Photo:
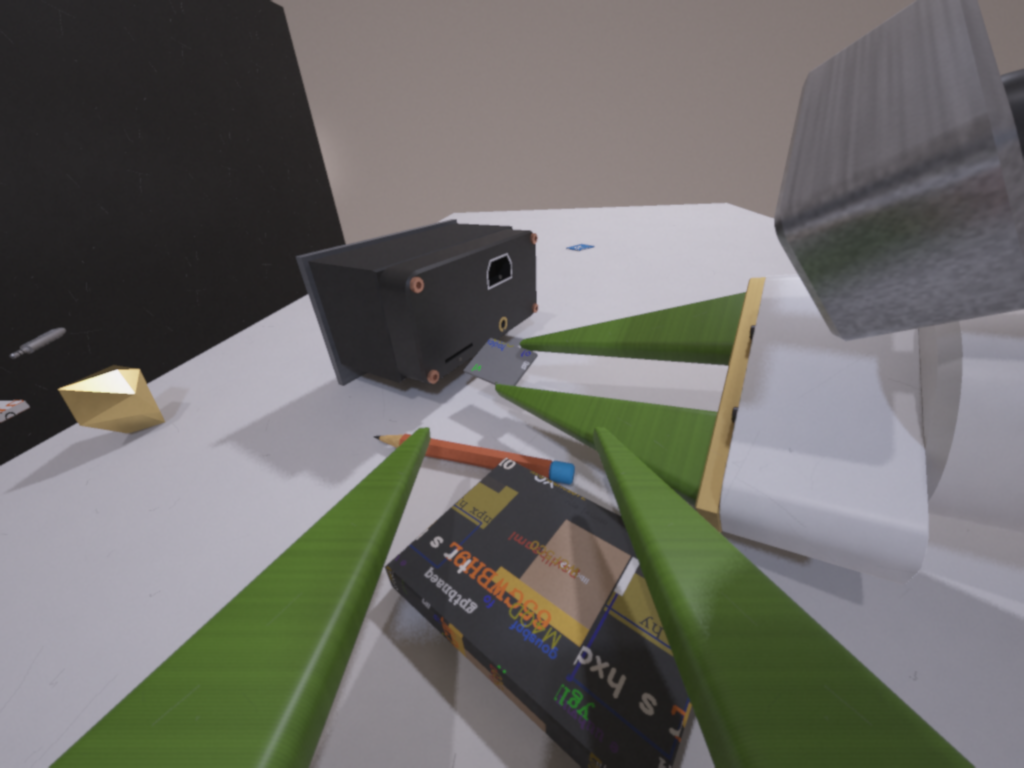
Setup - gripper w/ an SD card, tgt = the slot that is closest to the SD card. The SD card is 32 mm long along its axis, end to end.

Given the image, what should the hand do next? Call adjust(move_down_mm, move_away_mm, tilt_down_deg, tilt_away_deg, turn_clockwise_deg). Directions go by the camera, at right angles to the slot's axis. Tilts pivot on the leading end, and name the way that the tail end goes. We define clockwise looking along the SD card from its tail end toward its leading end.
adjust(1.2, -0.7, -5, 7, 25)
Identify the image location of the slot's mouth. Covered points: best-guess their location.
(459, 352)
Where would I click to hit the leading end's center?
(477, 354)
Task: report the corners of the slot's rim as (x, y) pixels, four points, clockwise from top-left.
(444, 360), (472, 342), (472, 345), (445, 364)
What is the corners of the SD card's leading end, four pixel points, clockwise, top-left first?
(490, 337), (491, 340), (465, 372), (463, 370)
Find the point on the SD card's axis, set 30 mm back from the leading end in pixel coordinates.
(521, 371)
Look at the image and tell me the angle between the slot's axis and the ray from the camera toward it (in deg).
53°
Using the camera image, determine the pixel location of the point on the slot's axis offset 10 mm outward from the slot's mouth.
(474, 356)
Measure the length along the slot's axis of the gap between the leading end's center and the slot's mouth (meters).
0.0116 m
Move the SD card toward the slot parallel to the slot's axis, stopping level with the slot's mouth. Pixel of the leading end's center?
(460, 350)
